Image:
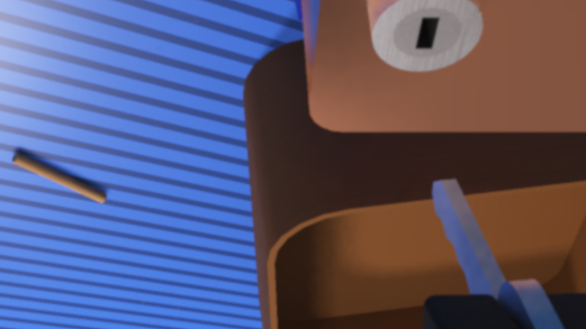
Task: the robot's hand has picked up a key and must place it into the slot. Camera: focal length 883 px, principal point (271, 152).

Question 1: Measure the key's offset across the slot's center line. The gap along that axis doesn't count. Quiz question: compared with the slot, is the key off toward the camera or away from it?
Away from it

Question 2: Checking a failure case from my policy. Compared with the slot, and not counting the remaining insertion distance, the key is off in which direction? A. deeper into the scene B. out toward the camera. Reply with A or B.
A

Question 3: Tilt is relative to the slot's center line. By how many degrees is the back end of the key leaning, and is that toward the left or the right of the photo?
10°, toward the right.

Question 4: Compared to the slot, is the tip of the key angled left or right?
Left.

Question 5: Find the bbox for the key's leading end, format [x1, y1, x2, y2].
[432, 180, 448, 192]

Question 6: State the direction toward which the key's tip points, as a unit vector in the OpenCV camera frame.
[-0.14, -0.60, 0.79]

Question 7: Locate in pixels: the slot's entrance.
(427, 33)

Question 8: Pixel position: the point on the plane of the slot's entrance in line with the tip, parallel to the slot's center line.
(413, 39)

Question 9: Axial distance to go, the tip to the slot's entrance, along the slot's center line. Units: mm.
37.3 mm

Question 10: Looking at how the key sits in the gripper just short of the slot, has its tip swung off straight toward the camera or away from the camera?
Its tip has swung 12° away from the camera.

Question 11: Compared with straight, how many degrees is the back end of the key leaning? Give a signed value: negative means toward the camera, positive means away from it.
-12°

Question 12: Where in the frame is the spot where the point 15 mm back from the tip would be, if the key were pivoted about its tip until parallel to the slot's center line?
(453, 258)
